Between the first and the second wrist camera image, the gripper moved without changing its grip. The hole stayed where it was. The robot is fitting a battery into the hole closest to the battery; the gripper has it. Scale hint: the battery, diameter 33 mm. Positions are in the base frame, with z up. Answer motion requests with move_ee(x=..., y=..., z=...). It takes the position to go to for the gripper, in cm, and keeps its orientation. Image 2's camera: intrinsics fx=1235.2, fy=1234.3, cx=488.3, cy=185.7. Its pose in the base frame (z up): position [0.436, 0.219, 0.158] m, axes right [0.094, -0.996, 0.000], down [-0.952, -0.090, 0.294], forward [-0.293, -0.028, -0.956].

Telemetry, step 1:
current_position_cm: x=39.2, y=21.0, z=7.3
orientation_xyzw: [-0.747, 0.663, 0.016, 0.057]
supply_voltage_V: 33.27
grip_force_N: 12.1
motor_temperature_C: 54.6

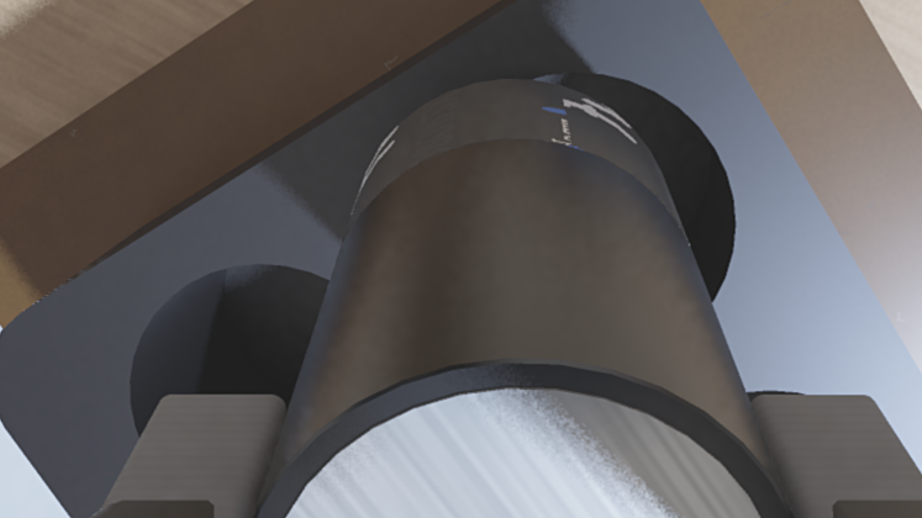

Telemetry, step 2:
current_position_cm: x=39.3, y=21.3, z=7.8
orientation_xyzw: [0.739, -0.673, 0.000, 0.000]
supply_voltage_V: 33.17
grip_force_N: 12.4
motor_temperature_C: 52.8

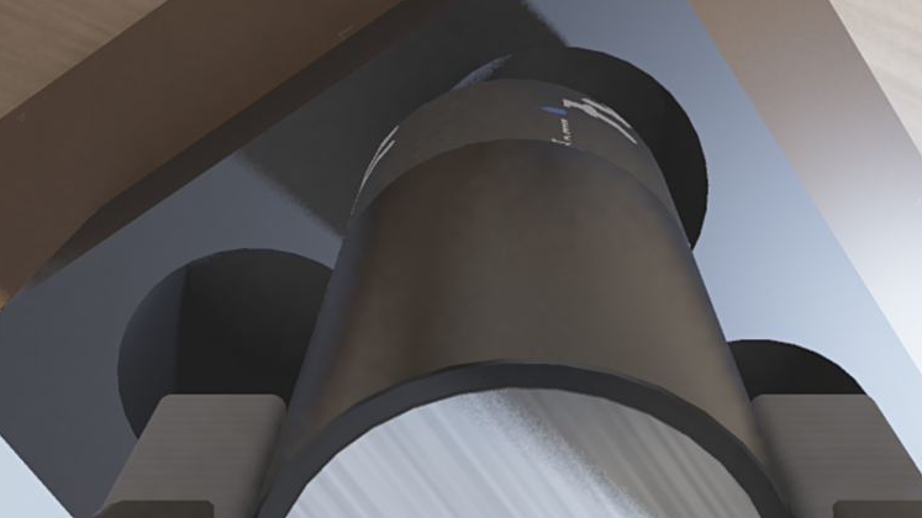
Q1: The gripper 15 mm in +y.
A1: move_ee(x=39.3, y=22.8, z=7.8)
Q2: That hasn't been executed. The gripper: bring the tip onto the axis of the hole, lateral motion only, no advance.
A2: move_ee(x=39.4, y=20.8, z=7.8)
